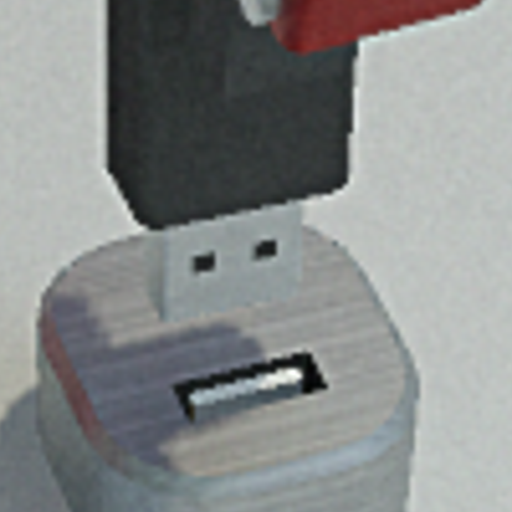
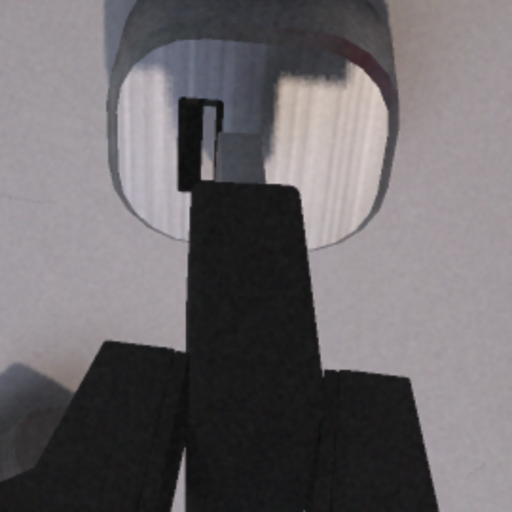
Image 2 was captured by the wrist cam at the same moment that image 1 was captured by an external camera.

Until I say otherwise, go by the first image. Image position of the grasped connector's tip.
(223, 294)
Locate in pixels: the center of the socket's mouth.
(250, 386)
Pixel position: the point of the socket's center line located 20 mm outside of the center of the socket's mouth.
(259, 208)
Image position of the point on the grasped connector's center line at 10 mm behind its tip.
(225, 197)
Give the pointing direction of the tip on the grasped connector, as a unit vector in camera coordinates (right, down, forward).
[0.01, 0.69, 0.72]
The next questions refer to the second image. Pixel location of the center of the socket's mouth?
(199, 147)
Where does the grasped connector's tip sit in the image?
(236, 179)
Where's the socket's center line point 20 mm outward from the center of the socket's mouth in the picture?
(183, 263)
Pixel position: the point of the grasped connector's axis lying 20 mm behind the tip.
(243, 311)
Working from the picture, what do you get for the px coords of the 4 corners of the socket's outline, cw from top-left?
(178, 96), (224, 100), (219, 195), (176, 191)
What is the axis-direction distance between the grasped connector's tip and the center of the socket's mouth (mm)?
6.9
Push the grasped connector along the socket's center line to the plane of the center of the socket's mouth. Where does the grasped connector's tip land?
(239, 143)
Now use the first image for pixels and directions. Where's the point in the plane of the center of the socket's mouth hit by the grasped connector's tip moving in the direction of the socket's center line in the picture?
(220, 354)
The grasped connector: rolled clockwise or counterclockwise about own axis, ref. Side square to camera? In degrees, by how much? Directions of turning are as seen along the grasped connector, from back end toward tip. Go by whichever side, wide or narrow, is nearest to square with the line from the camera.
21° counterclockwise
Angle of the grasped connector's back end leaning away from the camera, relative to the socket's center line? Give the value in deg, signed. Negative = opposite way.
5
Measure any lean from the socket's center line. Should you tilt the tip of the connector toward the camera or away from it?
away
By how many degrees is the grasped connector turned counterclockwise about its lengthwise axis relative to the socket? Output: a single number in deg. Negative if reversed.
-1
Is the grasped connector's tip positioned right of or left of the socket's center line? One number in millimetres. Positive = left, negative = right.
2.6
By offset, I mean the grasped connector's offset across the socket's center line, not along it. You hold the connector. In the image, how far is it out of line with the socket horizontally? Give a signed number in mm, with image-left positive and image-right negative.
+2.6 mm
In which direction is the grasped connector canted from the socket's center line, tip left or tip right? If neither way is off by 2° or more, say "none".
none
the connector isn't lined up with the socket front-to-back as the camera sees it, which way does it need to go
forward, toward the camera
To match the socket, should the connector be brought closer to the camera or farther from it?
Closer
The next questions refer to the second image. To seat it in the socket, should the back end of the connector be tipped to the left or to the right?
left
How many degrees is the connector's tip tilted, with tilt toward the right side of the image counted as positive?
-5°
